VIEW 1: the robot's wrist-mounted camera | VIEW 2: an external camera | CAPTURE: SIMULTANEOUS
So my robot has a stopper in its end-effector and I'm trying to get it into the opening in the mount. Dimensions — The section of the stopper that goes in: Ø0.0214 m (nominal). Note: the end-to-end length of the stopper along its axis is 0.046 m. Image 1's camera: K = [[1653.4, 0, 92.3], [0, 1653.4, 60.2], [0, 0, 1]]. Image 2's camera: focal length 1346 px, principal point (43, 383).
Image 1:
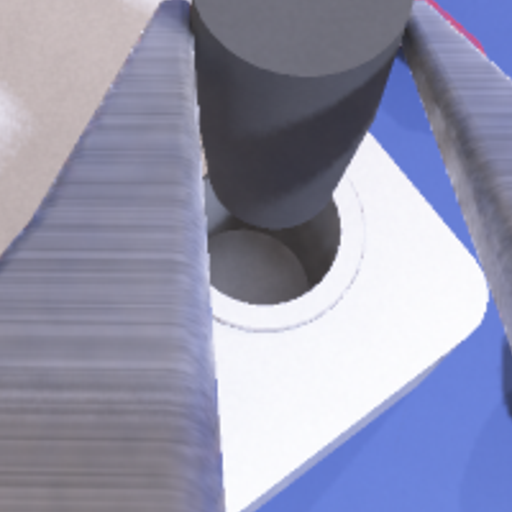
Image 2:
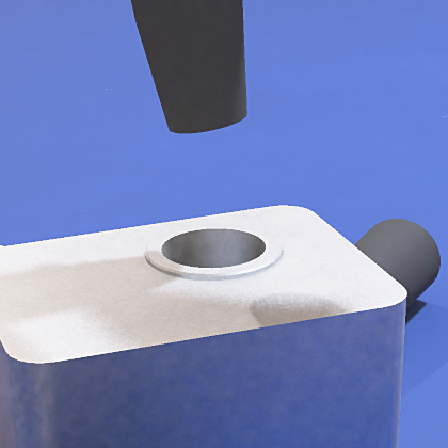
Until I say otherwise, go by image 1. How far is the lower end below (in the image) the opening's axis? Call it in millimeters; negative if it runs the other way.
-0.5

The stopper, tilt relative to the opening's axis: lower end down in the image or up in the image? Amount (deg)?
9 degrees down

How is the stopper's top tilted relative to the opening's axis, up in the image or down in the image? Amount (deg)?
9 degrees up
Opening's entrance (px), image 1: (262, 227)
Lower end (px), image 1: (272, 169)
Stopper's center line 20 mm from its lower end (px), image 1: (284, 95)
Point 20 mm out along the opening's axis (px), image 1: (272, 190)
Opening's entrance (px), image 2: (213, 247)
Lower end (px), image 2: (207, 121)
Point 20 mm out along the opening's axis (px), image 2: (211, 157)
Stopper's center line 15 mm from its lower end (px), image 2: (195, 48)
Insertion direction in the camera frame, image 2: [0.07, 0.88, 0.46]
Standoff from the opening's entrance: 27.9 mm
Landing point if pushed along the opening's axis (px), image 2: (209, 248)
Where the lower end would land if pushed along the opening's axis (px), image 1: (257, 223)

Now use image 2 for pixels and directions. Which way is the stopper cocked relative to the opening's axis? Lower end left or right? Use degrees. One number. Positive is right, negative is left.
+9
